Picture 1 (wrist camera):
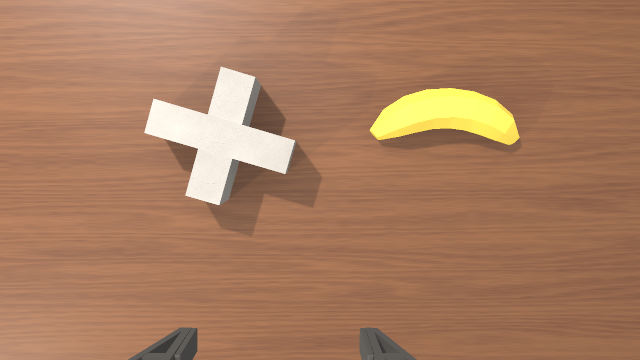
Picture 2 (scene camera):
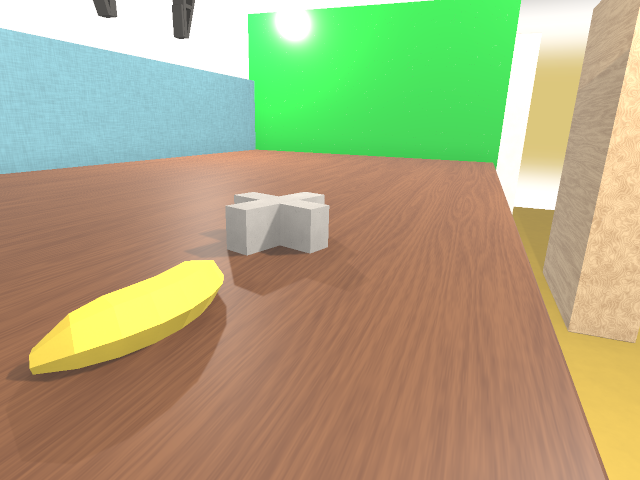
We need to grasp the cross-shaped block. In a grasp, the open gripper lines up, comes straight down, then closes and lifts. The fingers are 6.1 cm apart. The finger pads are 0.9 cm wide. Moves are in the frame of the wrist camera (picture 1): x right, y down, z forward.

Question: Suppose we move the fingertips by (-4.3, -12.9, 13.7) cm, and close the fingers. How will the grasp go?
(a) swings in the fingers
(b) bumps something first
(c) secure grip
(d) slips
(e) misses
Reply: c

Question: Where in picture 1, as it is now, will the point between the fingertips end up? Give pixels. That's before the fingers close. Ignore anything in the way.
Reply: (235, 80)

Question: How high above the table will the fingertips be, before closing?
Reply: 1.0 cm

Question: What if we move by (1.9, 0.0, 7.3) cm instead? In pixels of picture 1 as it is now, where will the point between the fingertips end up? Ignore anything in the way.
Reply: (325, 290)

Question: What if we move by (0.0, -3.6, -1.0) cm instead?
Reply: (276, 247)

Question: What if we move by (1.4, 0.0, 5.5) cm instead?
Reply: (316, 299)
